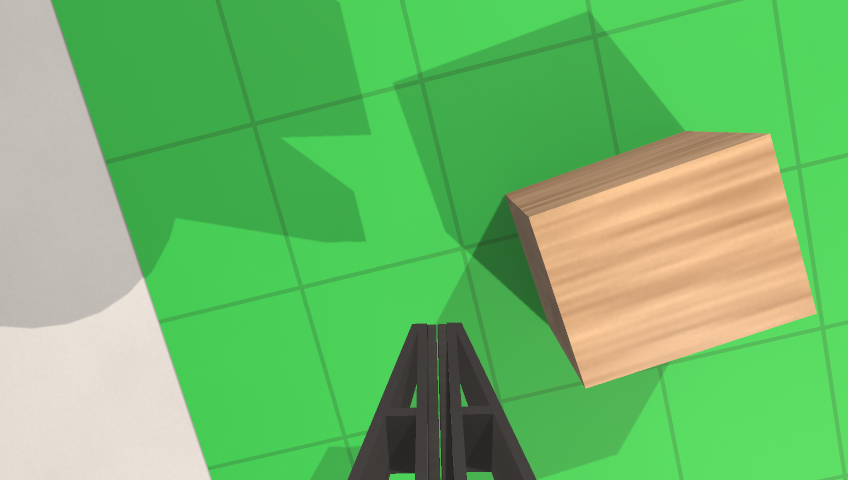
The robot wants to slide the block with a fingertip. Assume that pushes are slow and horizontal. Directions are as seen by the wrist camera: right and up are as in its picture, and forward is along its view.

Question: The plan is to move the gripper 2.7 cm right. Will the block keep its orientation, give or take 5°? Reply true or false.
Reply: false
